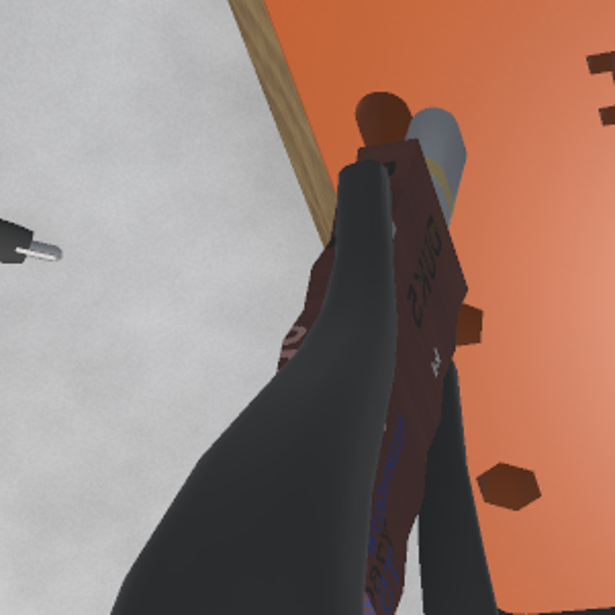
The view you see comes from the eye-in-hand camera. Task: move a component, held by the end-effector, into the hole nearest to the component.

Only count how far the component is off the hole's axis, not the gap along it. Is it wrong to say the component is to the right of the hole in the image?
No

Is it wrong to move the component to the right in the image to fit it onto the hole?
Yes

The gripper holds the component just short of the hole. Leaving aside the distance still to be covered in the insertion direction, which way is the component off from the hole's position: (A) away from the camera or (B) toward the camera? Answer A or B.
B
